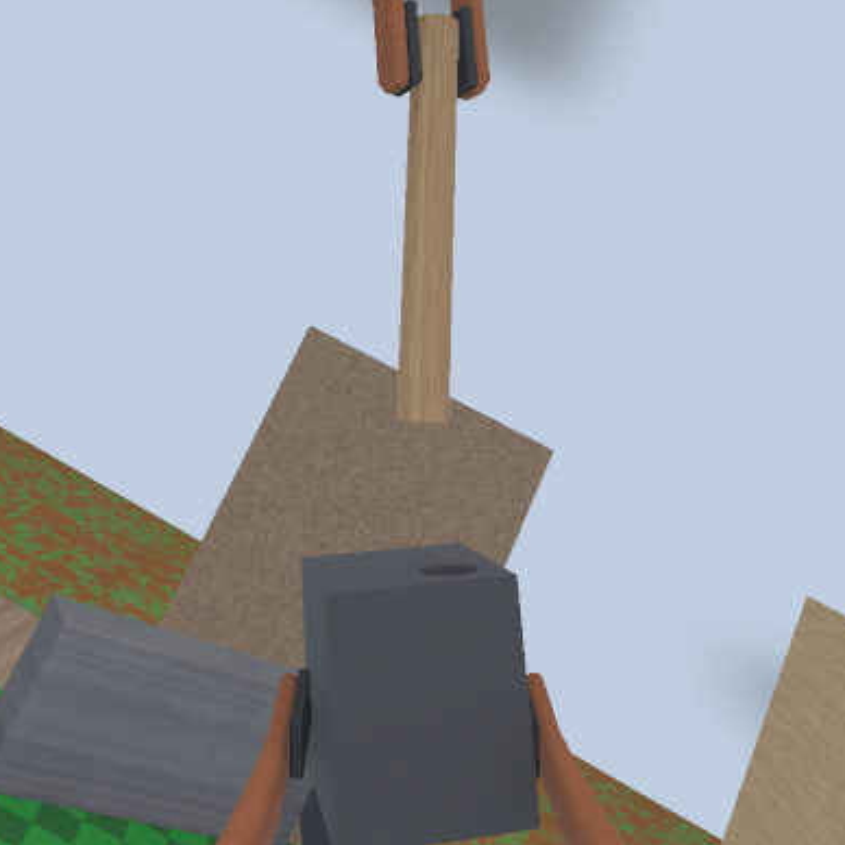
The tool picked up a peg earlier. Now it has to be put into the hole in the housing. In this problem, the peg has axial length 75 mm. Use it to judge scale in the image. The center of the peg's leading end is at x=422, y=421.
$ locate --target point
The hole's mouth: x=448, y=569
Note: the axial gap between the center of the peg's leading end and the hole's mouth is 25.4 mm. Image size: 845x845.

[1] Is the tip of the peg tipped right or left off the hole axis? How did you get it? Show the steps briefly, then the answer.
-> Tip at x=422, y=421
50 mm back along its center line: x=431, y=144
If it were straight, that would be at x=402, y=141
The difference has a component of 28.6 px right
At about 5.33 px/mm, that's 28.6 / 5.33 = 5.4 mm
Its rear end leans asin(5.4 / 50) = 6° that way, so its tip points left
=> Left

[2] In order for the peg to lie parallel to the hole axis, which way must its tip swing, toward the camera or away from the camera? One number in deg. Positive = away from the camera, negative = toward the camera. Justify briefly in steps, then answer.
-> If it were straight, the peg would be seen about 87° from end-on
It's seen about 89° from end-on
Its rear end leans 89 - 87 = 2° away from the camera, so its tip points toward the camera
=> +2

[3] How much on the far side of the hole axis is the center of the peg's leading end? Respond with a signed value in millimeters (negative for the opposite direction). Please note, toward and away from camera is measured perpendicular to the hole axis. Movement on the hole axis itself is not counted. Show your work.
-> Tip at x=422, y=421, hole at x=448, y=569
Gap along the axis ≈ 25.4 mm
Pushed straight in, it lands at x=433, y=582
Its miss has a component of 13.1 px toward the camera
Scale that way ≈ 1.27 px/mm
Offset = 13.1 / 1.27 = 10.3 mm
=> -10.3

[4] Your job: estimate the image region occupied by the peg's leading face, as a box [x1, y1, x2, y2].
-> [396, 419, 448, 423]

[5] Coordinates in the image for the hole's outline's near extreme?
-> x=449, y=575

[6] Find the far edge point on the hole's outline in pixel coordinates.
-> x=447, y=563

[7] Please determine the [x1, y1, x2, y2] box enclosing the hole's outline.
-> [420, 563, 476, 575]
